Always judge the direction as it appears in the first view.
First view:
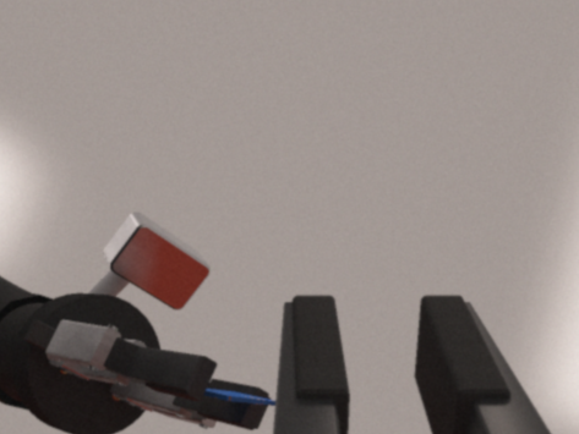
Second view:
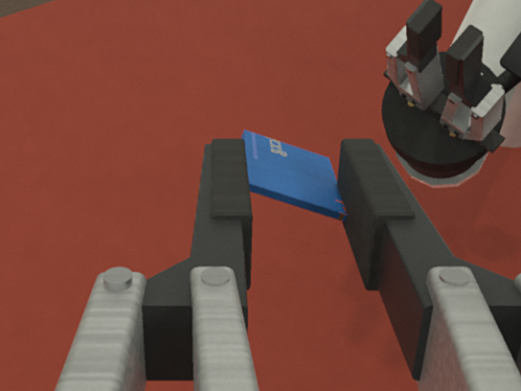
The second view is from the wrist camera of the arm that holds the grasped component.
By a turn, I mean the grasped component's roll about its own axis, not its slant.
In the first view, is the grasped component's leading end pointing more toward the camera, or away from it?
Toward
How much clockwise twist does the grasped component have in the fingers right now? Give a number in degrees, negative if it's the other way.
-19
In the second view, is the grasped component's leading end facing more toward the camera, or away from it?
Away
